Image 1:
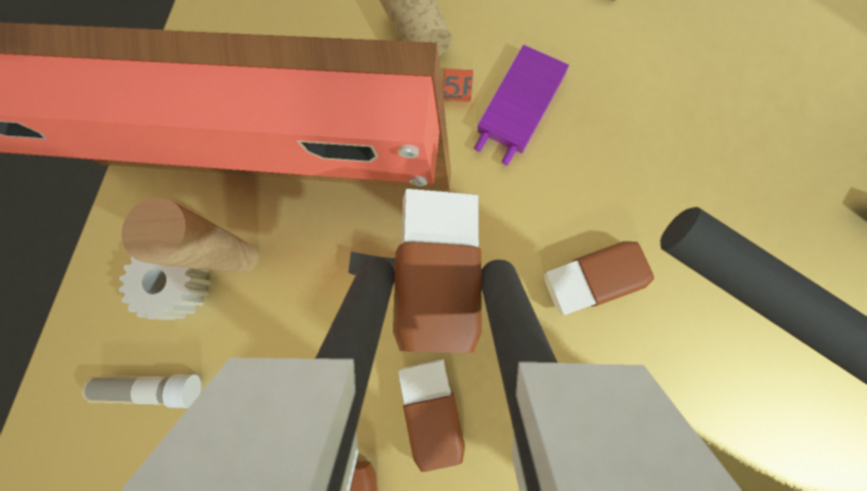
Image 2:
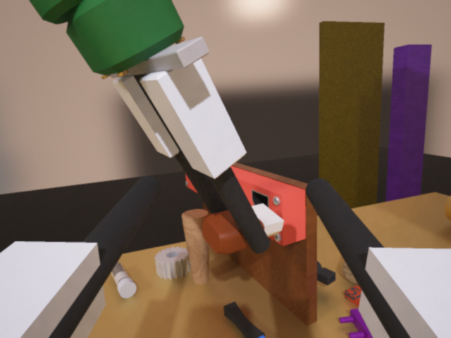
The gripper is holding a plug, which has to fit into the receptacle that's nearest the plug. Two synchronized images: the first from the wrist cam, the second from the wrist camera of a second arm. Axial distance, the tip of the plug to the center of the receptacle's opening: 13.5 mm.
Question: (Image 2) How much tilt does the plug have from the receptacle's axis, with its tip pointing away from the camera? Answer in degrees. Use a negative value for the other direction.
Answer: 6

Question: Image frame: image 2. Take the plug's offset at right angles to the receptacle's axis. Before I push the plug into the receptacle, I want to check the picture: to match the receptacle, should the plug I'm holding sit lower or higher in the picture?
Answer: higher

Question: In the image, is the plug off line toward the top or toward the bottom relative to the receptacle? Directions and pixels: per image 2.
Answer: Toward the bottom

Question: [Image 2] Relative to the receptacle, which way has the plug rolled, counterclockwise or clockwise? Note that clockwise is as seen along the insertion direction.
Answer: Clockwise

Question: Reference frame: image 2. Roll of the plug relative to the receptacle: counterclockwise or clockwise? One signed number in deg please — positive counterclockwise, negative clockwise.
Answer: -16

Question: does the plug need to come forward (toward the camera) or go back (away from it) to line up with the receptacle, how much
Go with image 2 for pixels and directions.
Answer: back, 31.6 mm

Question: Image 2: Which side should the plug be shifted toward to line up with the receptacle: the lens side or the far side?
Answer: the far side
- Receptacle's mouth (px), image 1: (340, 152)
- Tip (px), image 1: (438, 198)
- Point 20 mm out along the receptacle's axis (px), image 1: (332, 208)
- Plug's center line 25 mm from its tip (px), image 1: (437, 271)
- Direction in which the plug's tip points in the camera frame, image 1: [0.02, -0.97, 0.23]
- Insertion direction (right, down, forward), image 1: [0.10, -0.98, 0.17]
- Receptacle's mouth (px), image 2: (260, 201)
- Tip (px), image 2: (271, 219)
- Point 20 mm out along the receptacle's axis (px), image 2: (239, 206)
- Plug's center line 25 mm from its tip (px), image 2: (243, 227)
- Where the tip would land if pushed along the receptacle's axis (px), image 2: (286, 215)
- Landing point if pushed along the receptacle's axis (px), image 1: (442, 160)
